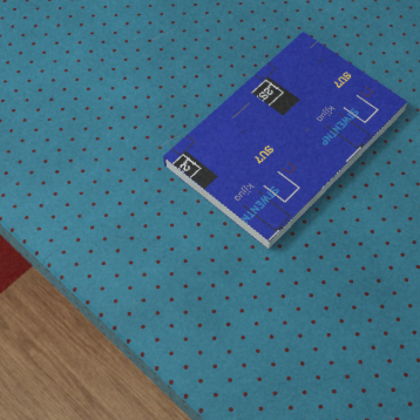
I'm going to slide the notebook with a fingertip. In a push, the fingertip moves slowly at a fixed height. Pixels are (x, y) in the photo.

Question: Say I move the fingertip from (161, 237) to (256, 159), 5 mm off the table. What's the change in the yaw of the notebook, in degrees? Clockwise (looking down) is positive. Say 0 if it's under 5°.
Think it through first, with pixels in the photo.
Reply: In the photo, it goes mostly right.
The center of mass is at (287, 133).
The push's line passes through the center of mass.
Pushing right, through the center of mass, slides it with almost no turn.
Answer: 0
